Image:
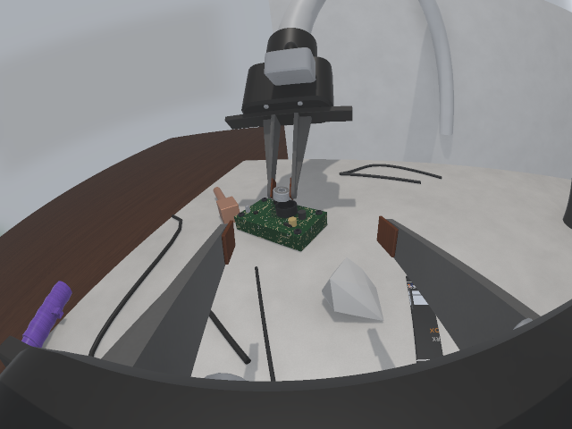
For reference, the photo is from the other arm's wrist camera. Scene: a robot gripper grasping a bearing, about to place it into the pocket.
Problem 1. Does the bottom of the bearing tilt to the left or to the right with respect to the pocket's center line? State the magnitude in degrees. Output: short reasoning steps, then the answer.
Bottom at (281, 197)
10 mm back along its center line: (281, 188)
If it were straight, that would be at (280, 187)
The difference has a component of 1.5 px to the right
At about 1.11 px/mm, that's 1.5 / 1.11 = 1.4 mm
Its back end leans asin(1.4 / 10) = 8° that way, so its bottom points to the left
Answer: 8° left
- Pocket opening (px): (285, 204)
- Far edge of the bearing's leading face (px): (281, 193)
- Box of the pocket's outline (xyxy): [277, 200, 294, 208]
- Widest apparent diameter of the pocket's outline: 18 px
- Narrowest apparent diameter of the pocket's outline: 8 px
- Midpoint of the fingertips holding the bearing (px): (281, 198)
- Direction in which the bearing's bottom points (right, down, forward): [-0.03, 0.83, 0.56]
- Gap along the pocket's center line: 8.8 mm
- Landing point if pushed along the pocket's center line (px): (282, 206)
